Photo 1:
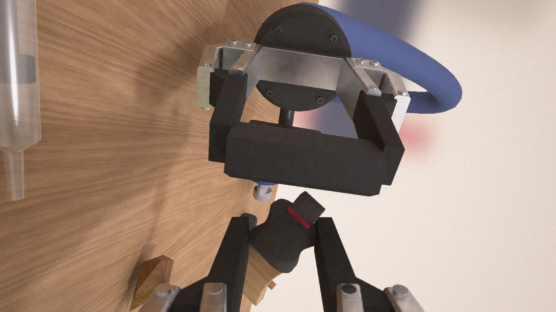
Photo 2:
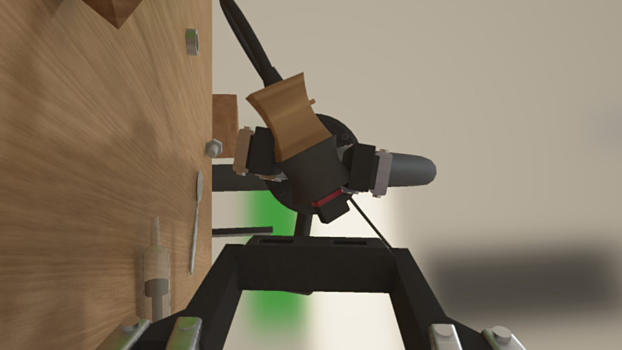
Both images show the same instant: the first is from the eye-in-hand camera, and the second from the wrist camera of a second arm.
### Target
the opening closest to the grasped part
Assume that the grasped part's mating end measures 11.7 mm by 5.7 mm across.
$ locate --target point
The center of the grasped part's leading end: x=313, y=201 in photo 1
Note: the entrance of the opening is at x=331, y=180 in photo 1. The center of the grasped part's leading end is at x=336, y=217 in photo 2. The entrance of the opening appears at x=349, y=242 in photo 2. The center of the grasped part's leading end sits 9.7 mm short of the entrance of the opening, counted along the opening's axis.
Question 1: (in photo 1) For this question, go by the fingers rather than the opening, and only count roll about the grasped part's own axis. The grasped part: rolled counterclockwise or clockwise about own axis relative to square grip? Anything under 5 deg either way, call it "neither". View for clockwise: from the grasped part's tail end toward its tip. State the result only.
Counterclockwise
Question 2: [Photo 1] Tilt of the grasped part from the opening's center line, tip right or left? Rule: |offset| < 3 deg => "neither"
Right
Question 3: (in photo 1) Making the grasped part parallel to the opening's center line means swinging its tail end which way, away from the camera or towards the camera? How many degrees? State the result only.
Towards, 1 deg
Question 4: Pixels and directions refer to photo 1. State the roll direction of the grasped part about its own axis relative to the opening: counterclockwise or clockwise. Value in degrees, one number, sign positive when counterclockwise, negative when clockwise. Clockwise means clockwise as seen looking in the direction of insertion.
26
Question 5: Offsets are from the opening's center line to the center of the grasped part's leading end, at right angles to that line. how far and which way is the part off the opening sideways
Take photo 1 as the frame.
5.2 mm left
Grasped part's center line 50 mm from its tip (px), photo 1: x=248, y=276
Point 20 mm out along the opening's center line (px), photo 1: x=321, y=224
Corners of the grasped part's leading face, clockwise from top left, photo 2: x=321, y=223, x=343, y=209, x=350, y=210, x=327, y=224
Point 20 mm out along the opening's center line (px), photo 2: x=350, y=191
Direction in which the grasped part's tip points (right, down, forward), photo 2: [0.42, 0.90, 0.14]
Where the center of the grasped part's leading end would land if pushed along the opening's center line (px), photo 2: x=335, y=241
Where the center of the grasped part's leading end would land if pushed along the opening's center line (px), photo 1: x=317, y=179
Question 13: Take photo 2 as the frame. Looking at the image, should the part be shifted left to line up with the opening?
No
